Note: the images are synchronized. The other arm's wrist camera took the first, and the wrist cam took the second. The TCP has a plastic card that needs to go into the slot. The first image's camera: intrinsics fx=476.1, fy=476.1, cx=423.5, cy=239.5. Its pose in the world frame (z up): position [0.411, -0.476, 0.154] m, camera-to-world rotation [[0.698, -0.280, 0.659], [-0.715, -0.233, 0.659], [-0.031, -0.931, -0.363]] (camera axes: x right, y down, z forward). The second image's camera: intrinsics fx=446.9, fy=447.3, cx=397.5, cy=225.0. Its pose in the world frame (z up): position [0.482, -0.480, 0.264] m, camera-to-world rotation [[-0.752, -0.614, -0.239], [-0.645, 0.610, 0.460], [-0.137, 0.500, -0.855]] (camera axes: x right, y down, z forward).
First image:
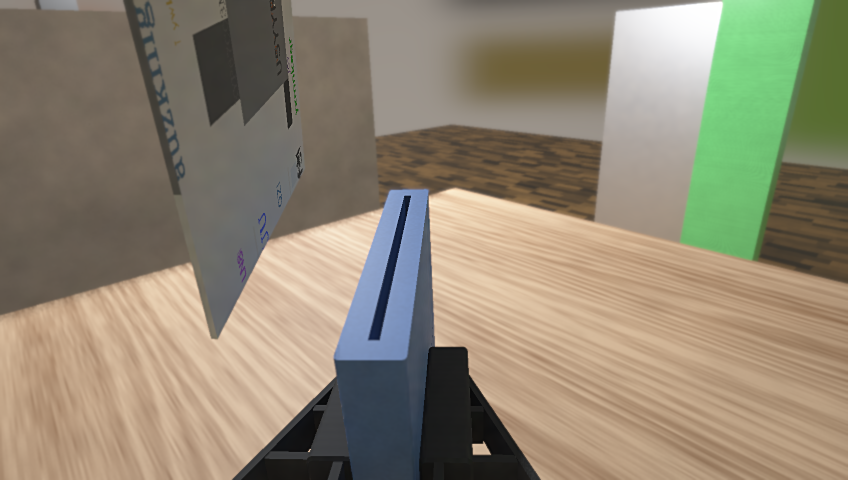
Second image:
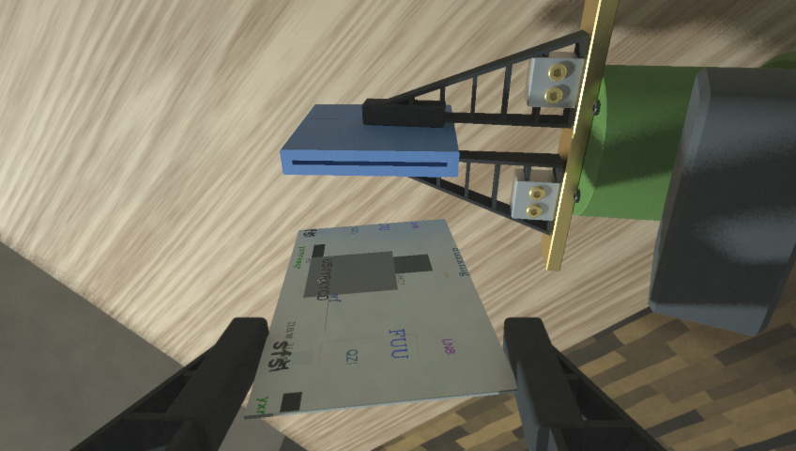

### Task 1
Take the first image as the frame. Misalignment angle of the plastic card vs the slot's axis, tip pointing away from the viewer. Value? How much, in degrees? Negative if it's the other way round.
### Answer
+9
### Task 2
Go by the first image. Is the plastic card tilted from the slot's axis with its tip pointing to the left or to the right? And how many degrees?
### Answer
Left, 4 degrees
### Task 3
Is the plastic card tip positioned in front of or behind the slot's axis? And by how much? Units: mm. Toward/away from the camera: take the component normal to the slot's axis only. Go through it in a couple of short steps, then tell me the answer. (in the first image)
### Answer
The first image: tip at (270, 232), slot at (395, 247)
The second image: tip at (372, 225), slot at (369, 163)
Let g be the gap along the axis, d the offset away from the first image's camera, and s the offset to the right in the first image
s ≈ -22.2 mm
In the first image it looks 4.6 mm out along the axis: 0.89 g + 0.44 d + 0.06 s = 4.6
In the second image it looks 7.3 mm across the axis (right is positive): -0.84 d - 0.54 s = 7.3
Solving: g = 3.9 mm, d = 5.6 mm
=> Behind, 5.6 mm
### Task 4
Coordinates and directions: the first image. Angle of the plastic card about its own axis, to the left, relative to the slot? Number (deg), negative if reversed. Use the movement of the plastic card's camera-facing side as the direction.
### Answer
-2
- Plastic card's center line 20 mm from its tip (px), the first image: (255, 128)
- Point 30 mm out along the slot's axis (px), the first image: (382, 79)
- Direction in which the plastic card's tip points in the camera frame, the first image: [-0.06, 0.83, 0.56]
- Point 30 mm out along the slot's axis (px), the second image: (357, 203)
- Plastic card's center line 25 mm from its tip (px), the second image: (374, 257)
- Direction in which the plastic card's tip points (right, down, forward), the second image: [-0.08, -0.41, 0.91]
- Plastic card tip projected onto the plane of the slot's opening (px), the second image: (373, 220)
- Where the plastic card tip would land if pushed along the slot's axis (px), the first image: (274, 251)
